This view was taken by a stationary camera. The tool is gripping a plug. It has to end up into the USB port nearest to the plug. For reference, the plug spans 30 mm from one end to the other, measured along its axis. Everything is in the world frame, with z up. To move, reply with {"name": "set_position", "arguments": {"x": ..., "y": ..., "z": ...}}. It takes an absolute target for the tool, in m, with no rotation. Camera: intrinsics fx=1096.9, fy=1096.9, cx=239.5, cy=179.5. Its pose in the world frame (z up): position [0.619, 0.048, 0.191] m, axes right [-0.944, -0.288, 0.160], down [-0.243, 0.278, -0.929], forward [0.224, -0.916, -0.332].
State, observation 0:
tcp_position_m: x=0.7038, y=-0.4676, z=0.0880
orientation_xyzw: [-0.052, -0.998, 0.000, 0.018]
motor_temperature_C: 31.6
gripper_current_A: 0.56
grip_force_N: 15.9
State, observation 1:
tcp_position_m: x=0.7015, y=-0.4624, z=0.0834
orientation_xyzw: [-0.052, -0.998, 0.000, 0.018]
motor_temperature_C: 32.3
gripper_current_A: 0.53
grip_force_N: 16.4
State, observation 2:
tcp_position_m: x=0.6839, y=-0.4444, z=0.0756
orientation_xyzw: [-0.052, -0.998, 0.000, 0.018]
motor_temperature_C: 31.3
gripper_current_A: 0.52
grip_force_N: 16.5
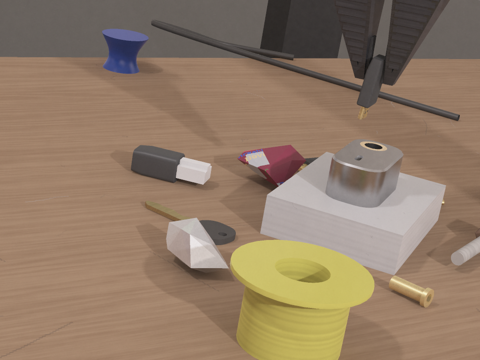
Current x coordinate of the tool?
0.6839
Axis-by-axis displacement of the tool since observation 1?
x=-0.0176, y=0.0180, z=-0.0078
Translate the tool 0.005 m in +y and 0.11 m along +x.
{"name": "set_position", "arguments": {"x": 0.7939, "y": -0.4394, "z": 0.0756}}
